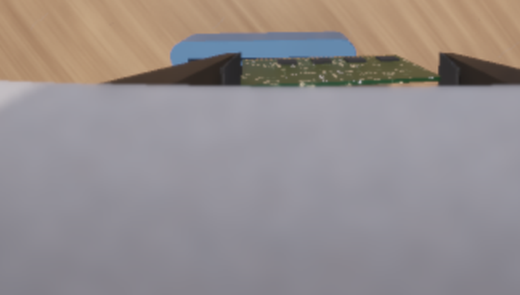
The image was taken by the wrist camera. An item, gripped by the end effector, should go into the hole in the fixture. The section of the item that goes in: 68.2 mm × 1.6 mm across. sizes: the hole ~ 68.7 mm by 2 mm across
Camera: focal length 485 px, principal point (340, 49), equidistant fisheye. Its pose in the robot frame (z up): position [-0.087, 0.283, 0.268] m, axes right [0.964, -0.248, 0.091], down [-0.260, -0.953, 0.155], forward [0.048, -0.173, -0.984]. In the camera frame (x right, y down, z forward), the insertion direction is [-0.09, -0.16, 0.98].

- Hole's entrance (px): (255, 59)
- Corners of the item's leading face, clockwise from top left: (245, 59), (392, 54), (392, 58), (245, 62)
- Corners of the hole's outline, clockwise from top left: (189, 58), (323, 56), (323, 60), (189, 62)
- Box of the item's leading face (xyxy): [245, 54, 392, 62]
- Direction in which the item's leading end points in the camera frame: [-0.19, -0.13, 0.97]
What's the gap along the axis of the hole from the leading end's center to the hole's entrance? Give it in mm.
Unclear when looking along the axis: about 12 to 37 mm. A side view would settle it.
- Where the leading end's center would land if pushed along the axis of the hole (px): (317, 49)
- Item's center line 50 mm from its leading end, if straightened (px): (328, 84)
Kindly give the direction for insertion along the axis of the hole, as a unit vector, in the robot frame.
[0.00, 0.00, -1.00]
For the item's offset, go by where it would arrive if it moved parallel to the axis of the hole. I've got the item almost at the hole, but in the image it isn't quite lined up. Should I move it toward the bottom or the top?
bottom
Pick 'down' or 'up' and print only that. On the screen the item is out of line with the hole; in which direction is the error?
up
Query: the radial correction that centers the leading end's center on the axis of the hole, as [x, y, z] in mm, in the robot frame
[-31.0, 3.0, 0.0]
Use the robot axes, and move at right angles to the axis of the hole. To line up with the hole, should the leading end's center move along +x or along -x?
-x
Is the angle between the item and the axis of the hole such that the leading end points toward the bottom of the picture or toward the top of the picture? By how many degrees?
Down, 1 degree
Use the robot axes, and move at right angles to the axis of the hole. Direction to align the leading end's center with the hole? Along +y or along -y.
+y
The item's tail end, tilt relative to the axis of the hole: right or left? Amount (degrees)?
Right, 5 degrees
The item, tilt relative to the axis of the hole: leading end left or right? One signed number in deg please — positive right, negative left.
-5
